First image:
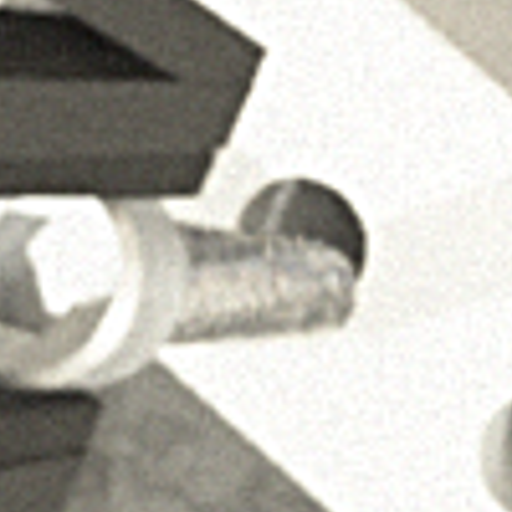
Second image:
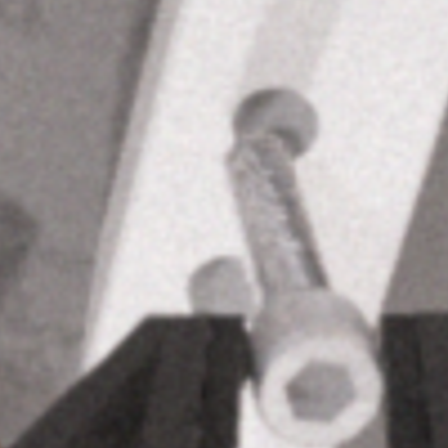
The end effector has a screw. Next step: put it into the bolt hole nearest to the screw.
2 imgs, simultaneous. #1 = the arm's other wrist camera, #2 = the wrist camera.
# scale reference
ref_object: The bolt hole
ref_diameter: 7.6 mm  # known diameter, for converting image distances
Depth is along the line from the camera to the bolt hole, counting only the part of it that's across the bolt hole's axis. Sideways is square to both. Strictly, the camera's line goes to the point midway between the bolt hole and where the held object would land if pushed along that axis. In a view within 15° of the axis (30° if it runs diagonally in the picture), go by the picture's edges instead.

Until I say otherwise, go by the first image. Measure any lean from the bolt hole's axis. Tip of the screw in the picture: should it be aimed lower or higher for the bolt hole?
higher
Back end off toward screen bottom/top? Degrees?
Toward screen top, 11°
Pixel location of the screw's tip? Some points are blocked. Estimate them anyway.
[306, 296]
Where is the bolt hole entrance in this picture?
[300, 244]
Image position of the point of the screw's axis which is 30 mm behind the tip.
[81, 275]
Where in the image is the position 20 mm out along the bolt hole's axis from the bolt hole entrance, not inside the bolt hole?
[181, 305]
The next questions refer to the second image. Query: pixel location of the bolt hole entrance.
[275, 125]
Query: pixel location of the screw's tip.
[255, 162]
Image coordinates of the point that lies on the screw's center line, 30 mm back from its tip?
[308, 348]
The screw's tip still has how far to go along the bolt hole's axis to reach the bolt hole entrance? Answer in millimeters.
2.7 mm
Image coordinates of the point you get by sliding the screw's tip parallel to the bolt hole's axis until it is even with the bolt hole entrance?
[256, 145]
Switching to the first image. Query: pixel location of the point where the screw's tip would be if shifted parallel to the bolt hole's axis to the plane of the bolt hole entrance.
[320, 288]
